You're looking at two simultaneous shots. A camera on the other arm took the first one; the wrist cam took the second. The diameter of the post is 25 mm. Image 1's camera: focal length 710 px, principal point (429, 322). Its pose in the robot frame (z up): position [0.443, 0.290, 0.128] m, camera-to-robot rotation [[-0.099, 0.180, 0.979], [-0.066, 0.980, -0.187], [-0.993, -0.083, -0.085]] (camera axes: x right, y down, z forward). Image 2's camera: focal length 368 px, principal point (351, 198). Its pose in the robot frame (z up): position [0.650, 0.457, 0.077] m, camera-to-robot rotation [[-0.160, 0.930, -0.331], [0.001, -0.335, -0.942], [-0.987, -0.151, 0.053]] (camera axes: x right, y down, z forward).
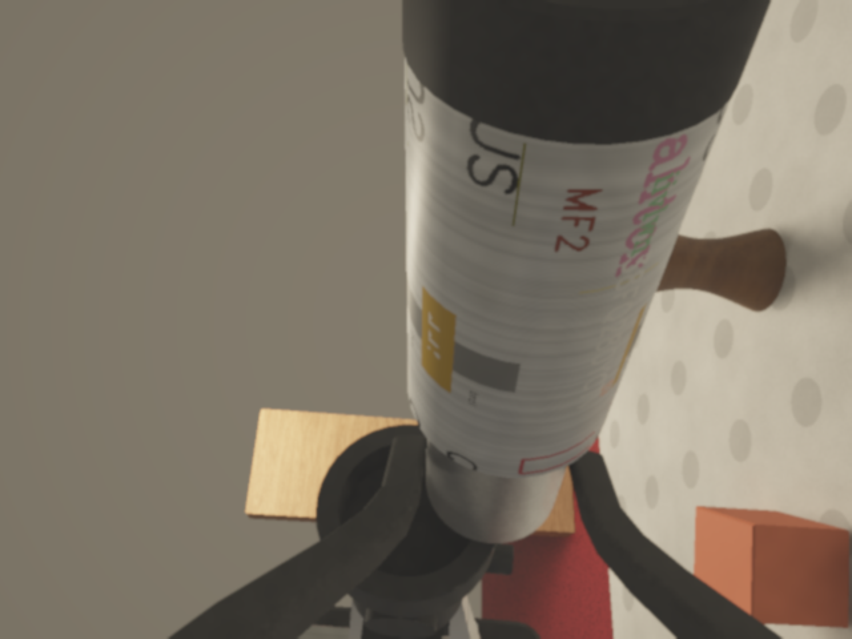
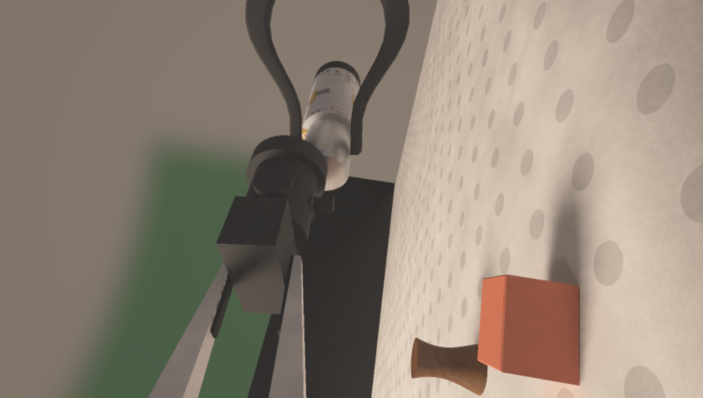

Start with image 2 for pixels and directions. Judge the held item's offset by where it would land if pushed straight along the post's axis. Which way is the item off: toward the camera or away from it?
Toward the camera, 1.0 mm.
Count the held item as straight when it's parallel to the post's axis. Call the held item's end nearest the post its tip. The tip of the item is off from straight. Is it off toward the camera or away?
toward
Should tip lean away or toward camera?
away
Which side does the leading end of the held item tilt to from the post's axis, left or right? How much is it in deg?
0 deg
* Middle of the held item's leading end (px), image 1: (408, 505)
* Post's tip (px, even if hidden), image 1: (490, 485)
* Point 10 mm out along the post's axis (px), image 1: (486, 507)
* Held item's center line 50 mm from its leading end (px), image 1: (407, 585)
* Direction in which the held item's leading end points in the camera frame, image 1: [0.03, -0.60, -0.80]
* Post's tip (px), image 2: (323, 173)
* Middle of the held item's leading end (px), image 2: (290, 166)
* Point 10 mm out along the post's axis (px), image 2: (321, 186)
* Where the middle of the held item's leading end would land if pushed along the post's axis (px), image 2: (290, 164)
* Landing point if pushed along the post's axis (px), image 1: (408, 501)
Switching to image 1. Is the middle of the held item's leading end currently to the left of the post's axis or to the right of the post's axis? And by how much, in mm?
Left, 15.3 mm
